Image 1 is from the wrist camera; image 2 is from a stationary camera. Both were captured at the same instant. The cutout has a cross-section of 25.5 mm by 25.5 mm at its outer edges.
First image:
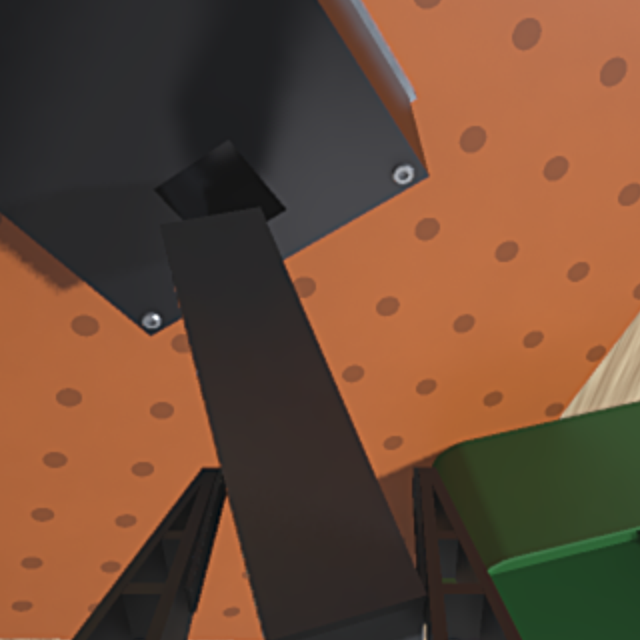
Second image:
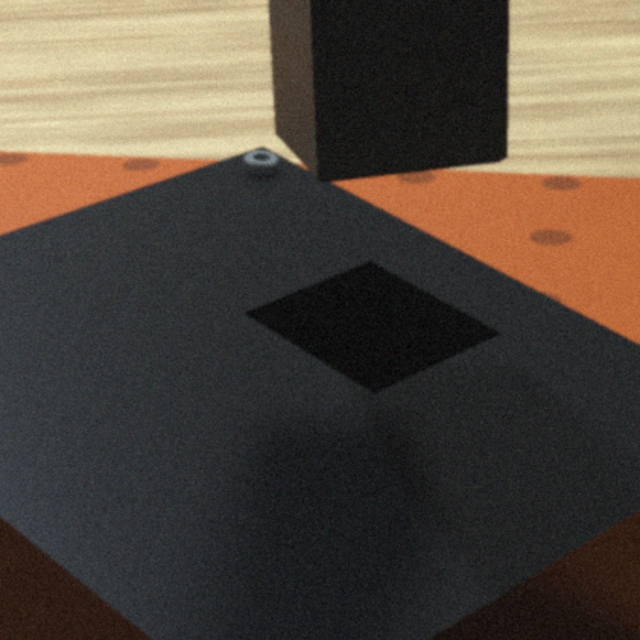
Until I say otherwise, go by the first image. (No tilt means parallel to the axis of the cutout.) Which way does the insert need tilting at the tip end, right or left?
Right
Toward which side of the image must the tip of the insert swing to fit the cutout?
Right
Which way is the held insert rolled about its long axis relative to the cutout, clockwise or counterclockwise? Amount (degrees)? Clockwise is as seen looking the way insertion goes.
Clockwise, 31°
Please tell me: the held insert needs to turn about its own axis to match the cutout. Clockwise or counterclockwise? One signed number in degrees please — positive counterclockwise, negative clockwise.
31
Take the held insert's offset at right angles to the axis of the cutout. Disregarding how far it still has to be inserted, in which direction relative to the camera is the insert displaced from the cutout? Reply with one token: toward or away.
toward
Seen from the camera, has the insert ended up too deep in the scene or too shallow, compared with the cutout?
Too shallow
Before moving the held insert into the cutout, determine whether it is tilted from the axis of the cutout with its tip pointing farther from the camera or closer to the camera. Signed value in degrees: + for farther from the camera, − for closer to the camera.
7
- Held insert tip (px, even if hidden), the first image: [217, 257]
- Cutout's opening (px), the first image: [221, 199]
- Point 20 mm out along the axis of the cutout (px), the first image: [220, 246]
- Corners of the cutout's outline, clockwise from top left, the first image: [152, 189], [228, 139], [287, 209], [215, 253]
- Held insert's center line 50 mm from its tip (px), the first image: [260, 385]
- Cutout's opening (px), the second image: [372, 323]
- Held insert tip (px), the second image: [386, 151]
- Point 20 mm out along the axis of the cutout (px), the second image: [389, 191]
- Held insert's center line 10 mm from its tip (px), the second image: [385, 72]
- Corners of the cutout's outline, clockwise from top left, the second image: [242, 313], [370, 260], [501, 333], [374, 393]
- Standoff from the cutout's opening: 25.8 mm
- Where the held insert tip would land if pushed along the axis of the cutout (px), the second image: [365, 325]
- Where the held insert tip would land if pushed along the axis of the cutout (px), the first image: [219, 196]
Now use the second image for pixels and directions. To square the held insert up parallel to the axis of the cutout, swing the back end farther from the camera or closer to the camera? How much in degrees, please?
Closer, 10°
